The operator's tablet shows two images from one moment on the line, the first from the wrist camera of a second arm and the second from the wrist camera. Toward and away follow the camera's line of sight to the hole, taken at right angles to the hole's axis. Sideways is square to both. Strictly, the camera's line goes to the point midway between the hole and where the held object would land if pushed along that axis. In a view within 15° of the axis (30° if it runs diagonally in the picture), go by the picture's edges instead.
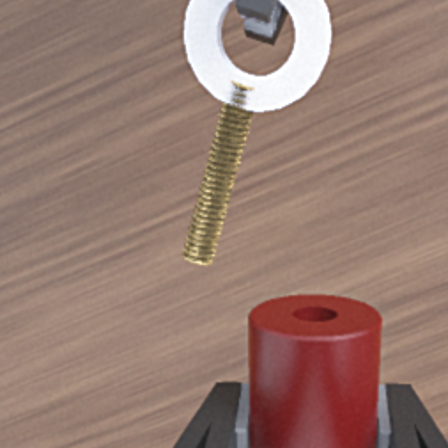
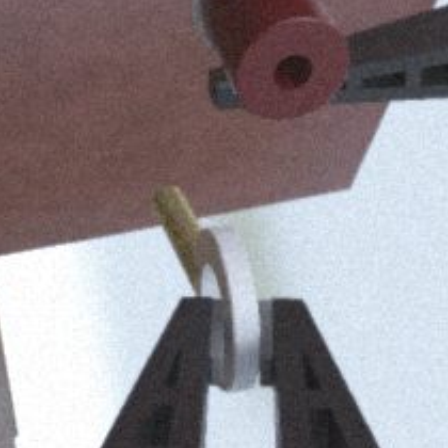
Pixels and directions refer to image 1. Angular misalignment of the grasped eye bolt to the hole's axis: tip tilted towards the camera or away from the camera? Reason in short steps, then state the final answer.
If it were straight, the grasped eye bolt would be seen about 74° from end-on
It's seen about 72° from end-on
Its rear end leans 74 - 72 = 2° towards the camera, so its tip points away from the camera
Answer: Away
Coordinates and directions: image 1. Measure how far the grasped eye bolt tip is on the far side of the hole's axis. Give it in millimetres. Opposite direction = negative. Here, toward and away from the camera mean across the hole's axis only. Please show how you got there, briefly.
Image 1: tip at (196, 259), hole at (315, 314)
Image 2: tip at (167, 200), hole at (292, 72)
Let g be the gap along the axis, d the offset away from image 1's camera, and s the offset to the right in image 1
s ≈ -19.7 mm
In image 1 it looks 9.4 mm out along the axis: 0.94 g + 0.33 d + 0.03 s = 9.4
In image 2 it looks -30.8 mm across the axis (right is positive): -0.93 d + 0.37 s = -30.8
Solving: g = 1.8 mm, d = 25.3 mm
Answer: 25.3
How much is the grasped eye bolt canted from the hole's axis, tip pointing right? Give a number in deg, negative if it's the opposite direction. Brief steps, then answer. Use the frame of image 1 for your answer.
Tip at (196, 259)
30 mm back along its center line: (241, 96)
If it were straight, that would be at (191, 87)
The difference has a component of 49.9 px right
At about 5.95 px/mm, that's 49.9 / 5.95 = 8.4 mm
Its rear end leans asin(8.4 / 30) = 16° that way, so its tip points left
Answer: -16
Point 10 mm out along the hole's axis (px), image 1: (316, 251)
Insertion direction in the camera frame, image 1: [-0.02, 0.94, 0.34]
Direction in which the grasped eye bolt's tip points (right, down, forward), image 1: [-0.30, 0.89, 0.34]
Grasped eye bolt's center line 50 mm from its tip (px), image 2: (243, 343)
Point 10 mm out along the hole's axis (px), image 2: (312, 105)
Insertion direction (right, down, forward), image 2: [-0.24, -0.64, 0.73]
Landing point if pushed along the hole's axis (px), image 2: (165, 195)
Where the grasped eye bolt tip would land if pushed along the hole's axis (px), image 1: (197, 268)
